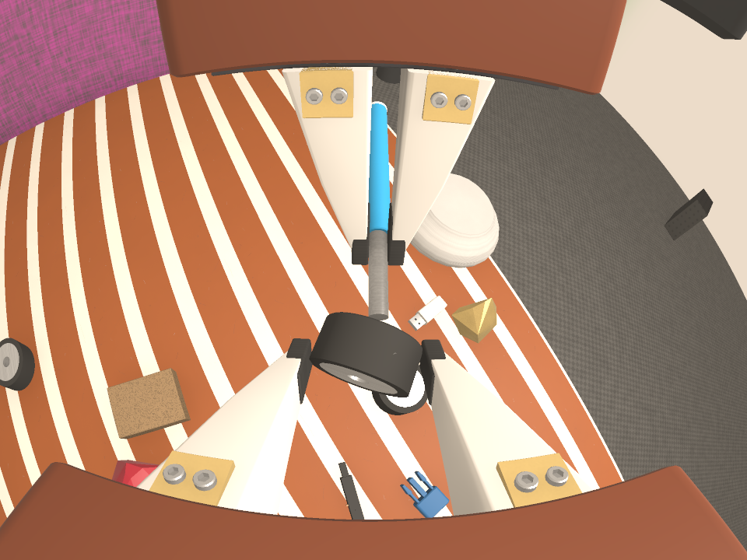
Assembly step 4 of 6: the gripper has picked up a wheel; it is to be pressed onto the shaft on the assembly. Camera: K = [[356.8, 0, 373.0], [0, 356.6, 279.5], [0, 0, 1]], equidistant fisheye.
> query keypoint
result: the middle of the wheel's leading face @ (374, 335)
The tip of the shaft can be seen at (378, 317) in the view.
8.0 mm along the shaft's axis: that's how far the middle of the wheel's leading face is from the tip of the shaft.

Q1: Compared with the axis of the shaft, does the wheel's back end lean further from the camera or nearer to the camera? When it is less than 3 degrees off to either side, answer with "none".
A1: none

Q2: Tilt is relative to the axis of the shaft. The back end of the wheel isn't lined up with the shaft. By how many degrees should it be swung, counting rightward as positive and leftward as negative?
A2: +19°

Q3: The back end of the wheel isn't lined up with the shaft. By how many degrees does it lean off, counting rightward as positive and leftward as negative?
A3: -19°

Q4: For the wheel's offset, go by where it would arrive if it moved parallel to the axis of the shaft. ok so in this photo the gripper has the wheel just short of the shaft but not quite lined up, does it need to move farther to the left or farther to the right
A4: farther to the right

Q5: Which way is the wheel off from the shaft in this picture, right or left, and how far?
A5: Left, 1.9 mm

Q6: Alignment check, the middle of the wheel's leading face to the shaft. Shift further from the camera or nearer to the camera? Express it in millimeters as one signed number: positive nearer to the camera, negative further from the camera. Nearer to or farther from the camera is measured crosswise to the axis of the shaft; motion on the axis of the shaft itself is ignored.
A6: 1.8
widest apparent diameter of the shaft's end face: 20 px
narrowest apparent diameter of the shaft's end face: 7 px
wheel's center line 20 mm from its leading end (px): (359, 376)
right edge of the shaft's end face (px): (388, 317)
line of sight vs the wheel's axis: 74 degrees
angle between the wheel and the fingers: 50 degrees
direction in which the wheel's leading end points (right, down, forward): [0.33, -0.85, 0.42]
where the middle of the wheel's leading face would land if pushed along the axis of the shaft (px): (374, 318)
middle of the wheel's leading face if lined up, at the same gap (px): (378, 334)
